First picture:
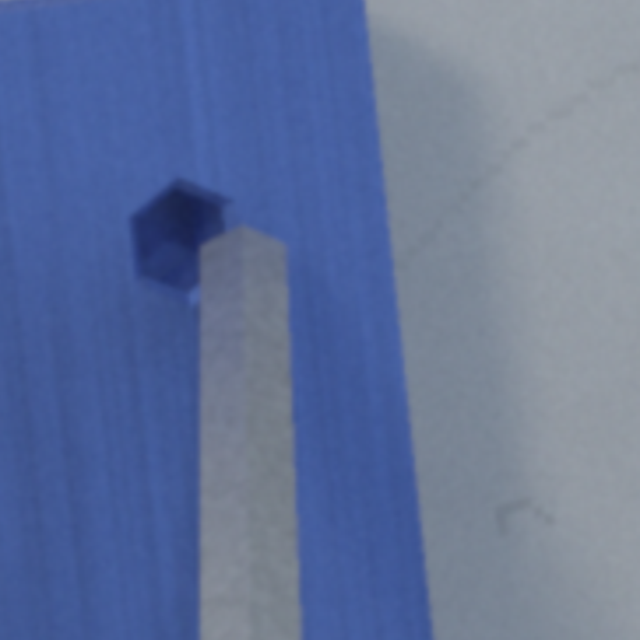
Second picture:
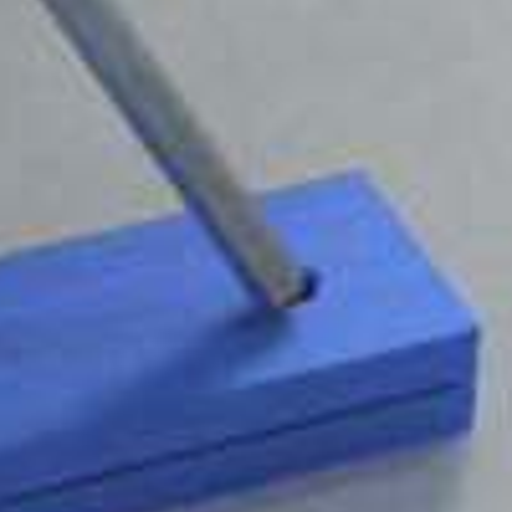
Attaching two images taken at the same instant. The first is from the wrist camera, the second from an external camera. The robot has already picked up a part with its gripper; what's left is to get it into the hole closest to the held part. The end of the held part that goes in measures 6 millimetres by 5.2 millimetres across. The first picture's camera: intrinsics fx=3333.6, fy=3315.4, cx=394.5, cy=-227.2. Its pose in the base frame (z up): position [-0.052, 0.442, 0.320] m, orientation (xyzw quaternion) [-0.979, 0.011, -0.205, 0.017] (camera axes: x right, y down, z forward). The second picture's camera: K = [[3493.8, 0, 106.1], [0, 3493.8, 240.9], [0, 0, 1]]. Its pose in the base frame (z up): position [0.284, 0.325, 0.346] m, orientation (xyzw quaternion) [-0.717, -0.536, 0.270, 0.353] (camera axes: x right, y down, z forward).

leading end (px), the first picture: [243, 262]
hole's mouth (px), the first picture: [185, 241]
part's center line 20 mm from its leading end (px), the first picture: [247, 467]
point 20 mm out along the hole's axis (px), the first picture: [308, 274]
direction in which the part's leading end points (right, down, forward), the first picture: [-0.05, -0.44, 0.89]
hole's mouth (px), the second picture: [285, 283]
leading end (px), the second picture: [283, 292]
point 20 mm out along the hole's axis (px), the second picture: [290, 124]
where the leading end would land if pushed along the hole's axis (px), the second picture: [283, 304]
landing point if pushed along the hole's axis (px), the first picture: [234, 259]

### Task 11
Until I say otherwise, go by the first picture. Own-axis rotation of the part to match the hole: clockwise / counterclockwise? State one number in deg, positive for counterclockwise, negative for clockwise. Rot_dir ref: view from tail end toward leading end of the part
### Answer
0

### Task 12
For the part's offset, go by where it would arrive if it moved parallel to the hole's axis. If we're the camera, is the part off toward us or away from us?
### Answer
away from us

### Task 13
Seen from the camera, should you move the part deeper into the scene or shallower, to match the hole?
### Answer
Shallower

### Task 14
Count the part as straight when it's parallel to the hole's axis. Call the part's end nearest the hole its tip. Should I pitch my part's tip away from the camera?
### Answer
No.

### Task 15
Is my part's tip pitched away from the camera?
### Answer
Yes.

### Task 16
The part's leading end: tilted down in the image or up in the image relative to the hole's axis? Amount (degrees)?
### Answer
33° up

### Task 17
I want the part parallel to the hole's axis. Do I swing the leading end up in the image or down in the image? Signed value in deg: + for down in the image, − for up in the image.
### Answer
+33

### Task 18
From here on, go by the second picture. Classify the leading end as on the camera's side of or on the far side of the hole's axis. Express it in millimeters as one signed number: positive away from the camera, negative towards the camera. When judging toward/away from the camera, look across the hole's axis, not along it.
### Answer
-3.5
